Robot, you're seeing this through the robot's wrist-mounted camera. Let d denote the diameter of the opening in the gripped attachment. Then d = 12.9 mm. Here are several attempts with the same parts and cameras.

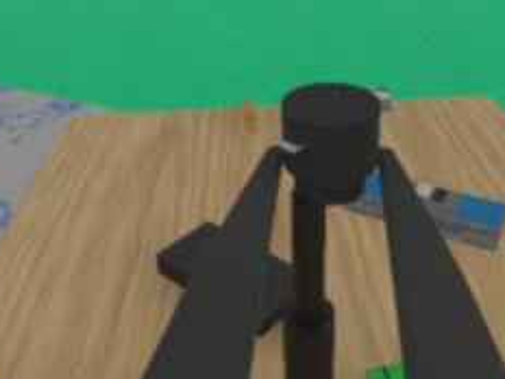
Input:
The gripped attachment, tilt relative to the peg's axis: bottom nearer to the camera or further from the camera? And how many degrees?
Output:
1° further

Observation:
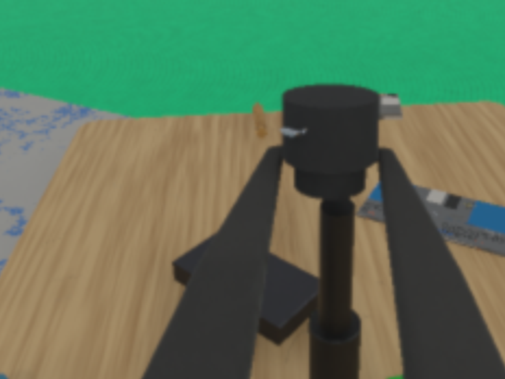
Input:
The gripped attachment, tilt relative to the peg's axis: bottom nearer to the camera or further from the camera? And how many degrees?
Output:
10° nearer

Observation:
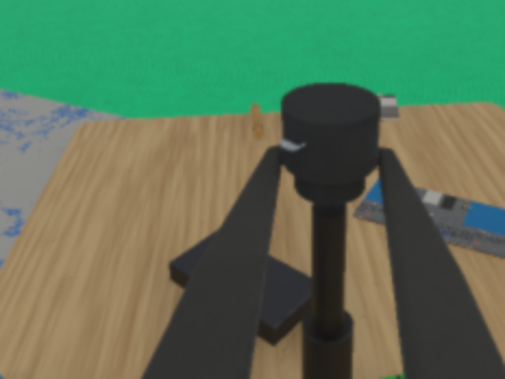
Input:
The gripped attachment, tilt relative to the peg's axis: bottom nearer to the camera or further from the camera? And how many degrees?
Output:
0°

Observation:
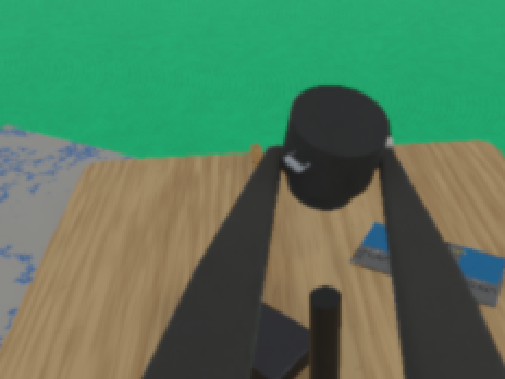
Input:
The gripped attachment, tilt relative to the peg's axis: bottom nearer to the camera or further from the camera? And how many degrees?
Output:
18° further

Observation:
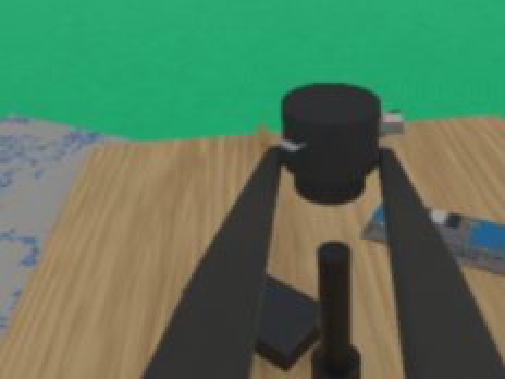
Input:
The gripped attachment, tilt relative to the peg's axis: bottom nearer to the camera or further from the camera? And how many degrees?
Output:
0°

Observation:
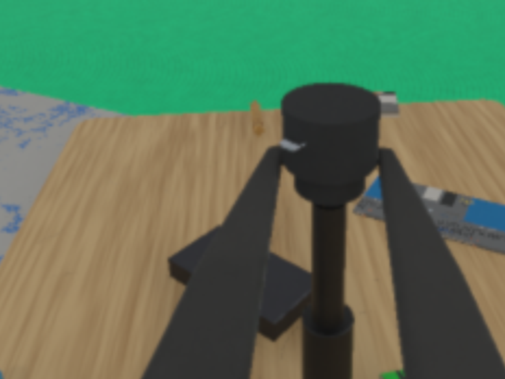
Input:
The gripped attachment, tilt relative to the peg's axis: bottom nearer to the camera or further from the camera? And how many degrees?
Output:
0°

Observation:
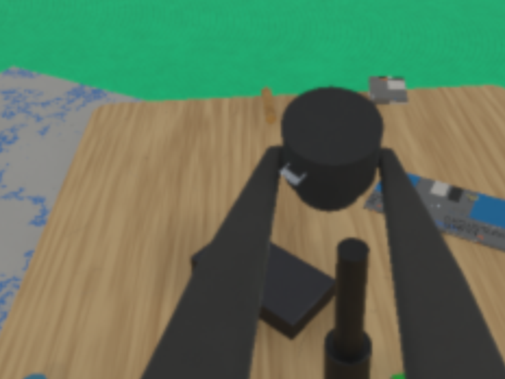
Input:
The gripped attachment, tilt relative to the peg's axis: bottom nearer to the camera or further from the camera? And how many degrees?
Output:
17° further

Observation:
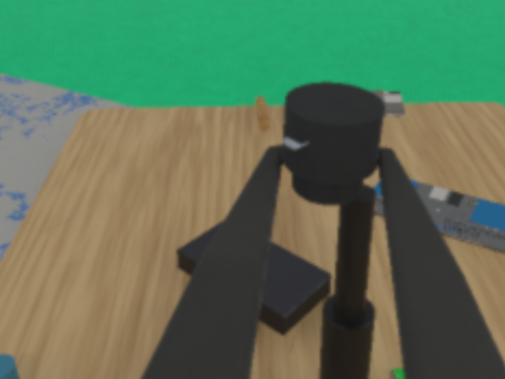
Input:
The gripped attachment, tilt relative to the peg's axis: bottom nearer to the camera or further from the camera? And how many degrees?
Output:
0°
